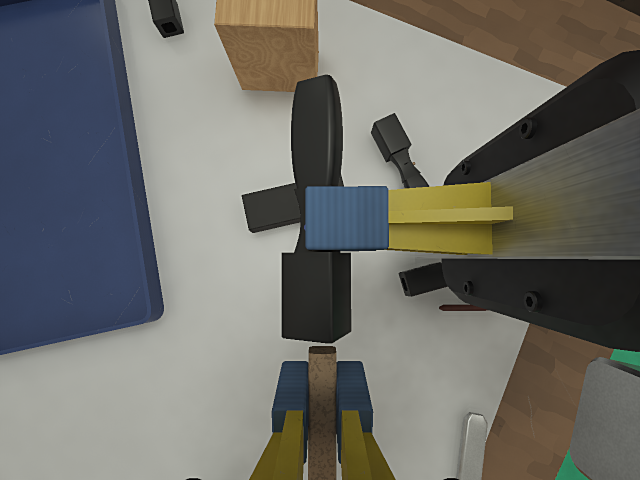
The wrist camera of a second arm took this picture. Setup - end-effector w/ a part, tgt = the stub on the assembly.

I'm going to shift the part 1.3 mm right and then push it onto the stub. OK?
No. Turn the part 25° counterclockwise, as seen from its back end. Then make that move, and guide it straight on.
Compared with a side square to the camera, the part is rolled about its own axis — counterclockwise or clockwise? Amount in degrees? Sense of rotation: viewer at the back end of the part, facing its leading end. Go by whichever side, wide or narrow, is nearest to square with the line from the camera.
Clockwise, 25°
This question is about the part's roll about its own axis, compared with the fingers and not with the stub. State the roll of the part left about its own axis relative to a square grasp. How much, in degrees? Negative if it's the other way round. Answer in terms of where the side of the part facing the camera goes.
+25
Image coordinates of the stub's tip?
[322, 349]
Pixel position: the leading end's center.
[317, 334]
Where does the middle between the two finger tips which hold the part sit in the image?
[307, 222]
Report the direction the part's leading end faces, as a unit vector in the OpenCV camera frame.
[0.00, 1.00, -0.04]
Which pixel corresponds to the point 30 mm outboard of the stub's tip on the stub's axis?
[322, 245]
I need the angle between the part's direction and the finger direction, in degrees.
90°
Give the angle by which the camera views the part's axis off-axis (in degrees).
77°
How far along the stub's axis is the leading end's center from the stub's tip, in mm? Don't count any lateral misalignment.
4.2 mm
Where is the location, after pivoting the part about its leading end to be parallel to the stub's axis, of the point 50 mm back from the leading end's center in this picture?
[317, 162]
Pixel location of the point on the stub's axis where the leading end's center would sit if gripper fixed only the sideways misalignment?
[322, 334]
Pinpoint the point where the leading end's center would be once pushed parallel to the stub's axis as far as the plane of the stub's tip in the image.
[317, 349]
